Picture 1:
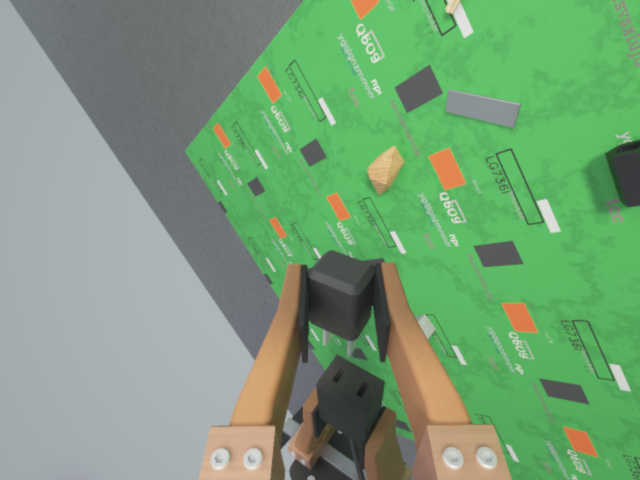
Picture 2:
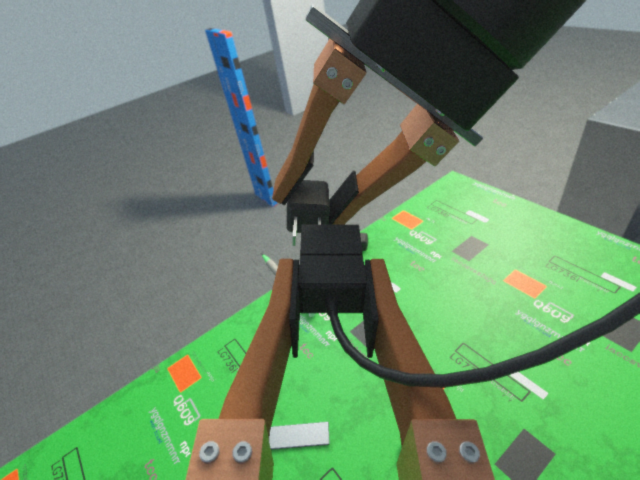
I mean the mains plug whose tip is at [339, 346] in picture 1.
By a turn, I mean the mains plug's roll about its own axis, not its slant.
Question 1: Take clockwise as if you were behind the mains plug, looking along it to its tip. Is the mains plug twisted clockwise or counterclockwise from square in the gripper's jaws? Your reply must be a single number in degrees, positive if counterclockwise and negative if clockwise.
-30
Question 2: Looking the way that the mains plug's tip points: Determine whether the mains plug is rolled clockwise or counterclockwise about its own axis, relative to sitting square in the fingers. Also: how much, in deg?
30° clockwise
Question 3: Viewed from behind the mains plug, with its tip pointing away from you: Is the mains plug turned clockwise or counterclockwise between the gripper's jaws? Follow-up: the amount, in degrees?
30° clockwise
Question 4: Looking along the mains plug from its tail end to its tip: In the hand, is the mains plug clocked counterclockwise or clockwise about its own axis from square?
Clockwise
